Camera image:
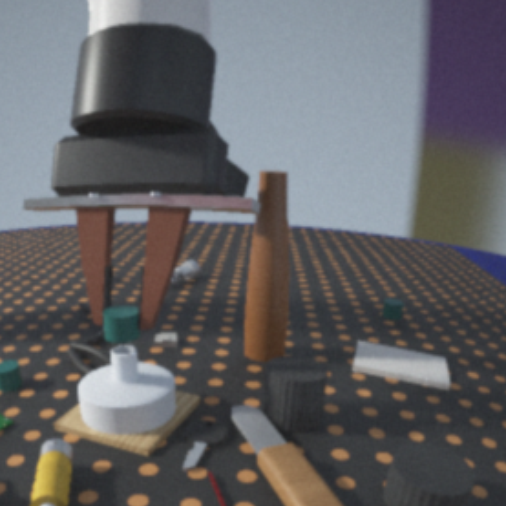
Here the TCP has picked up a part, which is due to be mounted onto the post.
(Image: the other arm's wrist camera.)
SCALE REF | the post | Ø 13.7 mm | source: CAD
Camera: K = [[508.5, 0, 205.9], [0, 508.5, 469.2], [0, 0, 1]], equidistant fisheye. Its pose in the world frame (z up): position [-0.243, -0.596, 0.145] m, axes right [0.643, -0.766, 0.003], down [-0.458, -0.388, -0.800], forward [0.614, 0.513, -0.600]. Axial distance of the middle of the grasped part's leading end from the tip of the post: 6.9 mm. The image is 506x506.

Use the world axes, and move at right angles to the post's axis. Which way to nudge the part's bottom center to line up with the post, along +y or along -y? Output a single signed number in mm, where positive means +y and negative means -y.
-2.2
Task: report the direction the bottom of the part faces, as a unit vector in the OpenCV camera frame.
[-0.03, 0.79, 0.62]
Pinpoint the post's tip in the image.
(123, 350)
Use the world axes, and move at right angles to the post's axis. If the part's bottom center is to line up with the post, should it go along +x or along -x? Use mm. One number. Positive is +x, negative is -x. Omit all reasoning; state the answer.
-1.8
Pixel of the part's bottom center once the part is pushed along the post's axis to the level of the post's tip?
(123, 348)
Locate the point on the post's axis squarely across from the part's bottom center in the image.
(122, 338)
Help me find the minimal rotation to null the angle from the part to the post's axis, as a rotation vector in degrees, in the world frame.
[-2, 0, 0]
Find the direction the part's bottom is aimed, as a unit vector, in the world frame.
[0.00, 0.04, -1.00]
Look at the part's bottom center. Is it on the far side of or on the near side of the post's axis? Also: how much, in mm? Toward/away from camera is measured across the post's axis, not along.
Can't tell exactly from this view: probably between 4.0 mm to the near side and 7.0 mm to the far side. A closer look or another angle would help.
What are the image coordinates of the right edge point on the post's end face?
(136, 349)
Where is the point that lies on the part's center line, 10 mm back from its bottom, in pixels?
(121, 318)
